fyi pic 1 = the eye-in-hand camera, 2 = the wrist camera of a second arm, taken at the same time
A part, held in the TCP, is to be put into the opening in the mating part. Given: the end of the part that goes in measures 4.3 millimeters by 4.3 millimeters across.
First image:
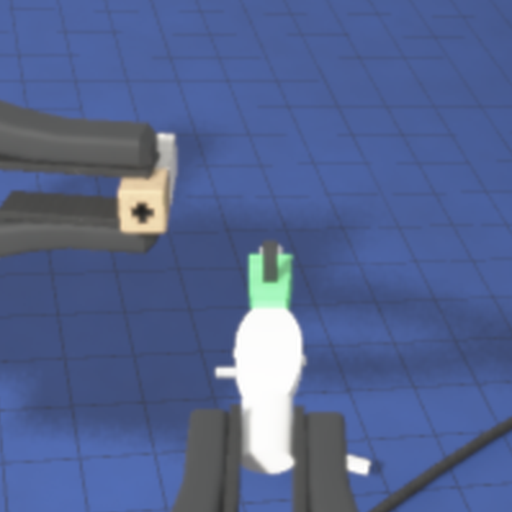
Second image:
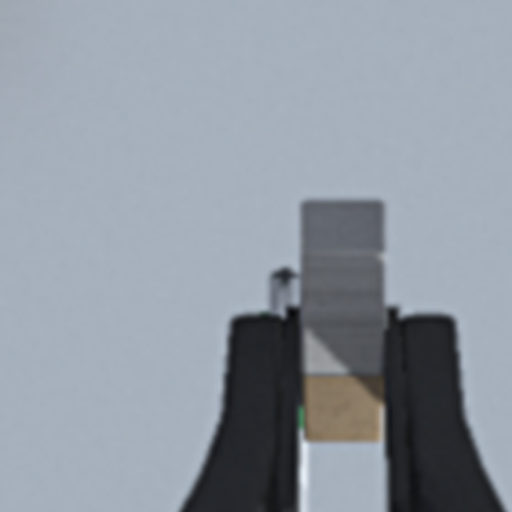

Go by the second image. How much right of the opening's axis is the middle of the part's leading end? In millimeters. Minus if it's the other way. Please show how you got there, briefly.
Tip at (285,275), opening at (342,417)
Gap along the axis ≈ 0.1 mm
Pushed straight in, it lands at (285,274)
Its miss has a component of 55.1 px left
Scale that way ≈ 8.38 px/mm
Offset = 55.1 / 8.38 = 6.6 mm
Answer: -6.6
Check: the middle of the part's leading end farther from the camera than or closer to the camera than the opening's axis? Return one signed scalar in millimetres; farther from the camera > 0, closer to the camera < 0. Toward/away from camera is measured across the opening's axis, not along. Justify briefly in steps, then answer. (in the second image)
The second image: tip at (285,275), opening at (342,417)
The first image: tip at (271,248), opening at (142,212)
Let g be the gap along the axis, d the offset away from the second image's camera, and s the offset to the right in the second image
s ≈ -6.6 mm
In the second image it looks -17.8 mm out along the axis: 0.7 g - 0.71 d - 0.02 s = -17.8
In the first image it looks 26.0 mm across the axis (right is positive): 0.98 d - 0.22 s = 26.0
Solving: g = -0.2 mm, d = 25.0 mm
Answer: 25.0
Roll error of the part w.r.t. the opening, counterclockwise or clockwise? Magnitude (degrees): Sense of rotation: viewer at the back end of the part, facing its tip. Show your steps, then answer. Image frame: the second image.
Across its tip, its midline runs from (273,274) to (297,275)
Matched to the opening, that would run from (273,275) to (297,275)
So it's rolled about 1° counterclockwise
Answer: Counterclockwise, 1°
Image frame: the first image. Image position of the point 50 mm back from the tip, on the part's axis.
(267,393)
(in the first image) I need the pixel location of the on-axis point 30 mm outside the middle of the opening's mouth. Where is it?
(125,290)
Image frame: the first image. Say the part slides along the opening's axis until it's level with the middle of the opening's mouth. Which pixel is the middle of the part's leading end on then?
(271,248)
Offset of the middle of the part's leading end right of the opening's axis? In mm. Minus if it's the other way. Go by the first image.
25.7
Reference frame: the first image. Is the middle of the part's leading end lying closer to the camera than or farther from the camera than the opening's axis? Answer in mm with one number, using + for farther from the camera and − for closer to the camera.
4.1
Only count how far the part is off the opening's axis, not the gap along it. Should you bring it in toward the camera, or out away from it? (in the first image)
In toward the camera
